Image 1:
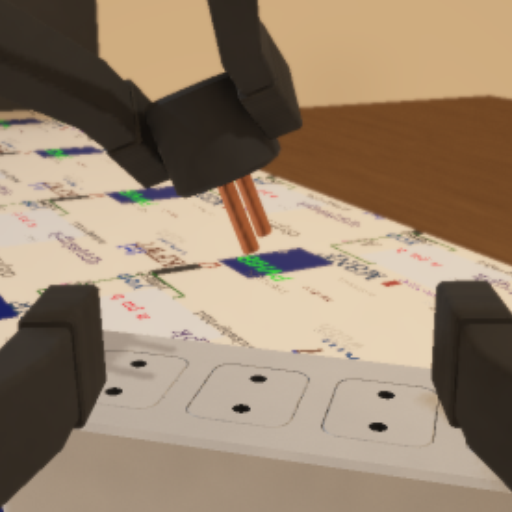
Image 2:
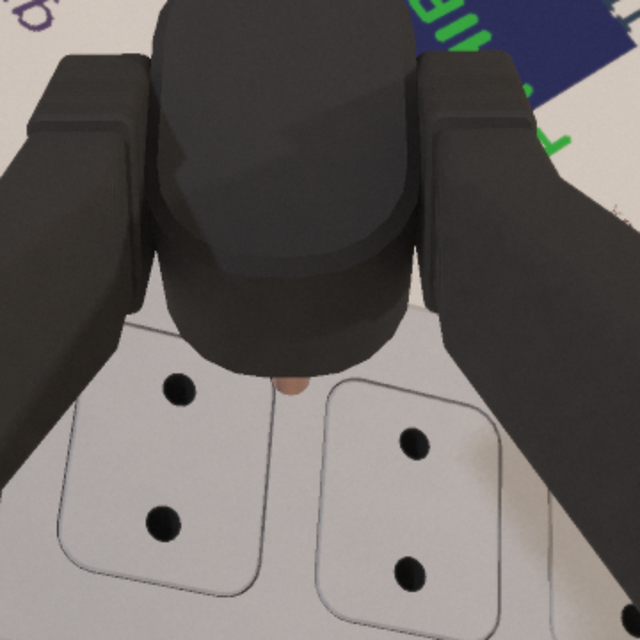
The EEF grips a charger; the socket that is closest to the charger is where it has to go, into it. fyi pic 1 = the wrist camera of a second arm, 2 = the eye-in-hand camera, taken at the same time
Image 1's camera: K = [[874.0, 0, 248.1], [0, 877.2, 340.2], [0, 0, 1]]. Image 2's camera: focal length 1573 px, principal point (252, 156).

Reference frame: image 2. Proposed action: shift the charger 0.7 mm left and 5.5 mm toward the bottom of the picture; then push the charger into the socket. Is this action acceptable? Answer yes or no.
No. Tilt the charger's rear end 23° right and 3° toward the bottom of the picture, pivoting on its tip. Turn it 4° clockwise, as seen from its rear end. Then make that move, and guide it straight in.
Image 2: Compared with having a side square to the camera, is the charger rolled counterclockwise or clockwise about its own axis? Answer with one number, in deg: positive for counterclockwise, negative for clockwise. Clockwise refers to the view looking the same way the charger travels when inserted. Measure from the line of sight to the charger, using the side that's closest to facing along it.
-2
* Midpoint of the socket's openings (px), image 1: (250, 393)
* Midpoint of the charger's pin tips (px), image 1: (259, 243)
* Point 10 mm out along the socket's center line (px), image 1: (250, 359)
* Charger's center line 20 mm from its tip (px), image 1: (230, 170)
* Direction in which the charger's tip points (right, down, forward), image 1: [0.37, 0.90, 0.25]
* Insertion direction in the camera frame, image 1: [-0.02, 0.92, 0.39]
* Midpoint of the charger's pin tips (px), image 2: (291, 303)
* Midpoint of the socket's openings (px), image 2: (171, 455)
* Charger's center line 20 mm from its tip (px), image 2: (287, 216)
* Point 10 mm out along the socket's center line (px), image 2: (196, 431)
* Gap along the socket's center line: 40.8 mm
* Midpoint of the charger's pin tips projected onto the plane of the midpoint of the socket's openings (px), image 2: (177, 417)
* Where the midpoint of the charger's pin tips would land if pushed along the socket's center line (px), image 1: (255, 384)
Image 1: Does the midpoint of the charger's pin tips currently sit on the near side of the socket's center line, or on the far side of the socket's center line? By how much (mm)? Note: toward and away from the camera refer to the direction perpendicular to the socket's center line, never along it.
5.3 mm to the far side
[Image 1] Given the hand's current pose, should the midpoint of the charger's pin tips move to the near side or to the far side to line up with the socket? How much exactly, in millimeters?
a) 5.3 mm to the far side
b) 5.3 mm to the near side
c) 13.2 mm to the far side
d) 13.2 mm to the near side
b
